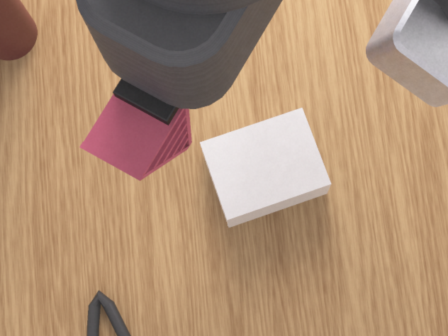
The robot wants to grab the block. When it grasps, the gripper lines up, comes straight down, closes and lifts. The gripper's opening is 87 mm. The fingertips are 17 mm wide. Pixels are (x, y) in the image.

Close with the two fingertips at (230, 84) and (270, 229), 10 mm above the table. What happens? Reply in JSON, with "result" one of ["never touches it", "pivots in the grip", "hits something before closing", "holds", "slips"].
{"result": "holds"}
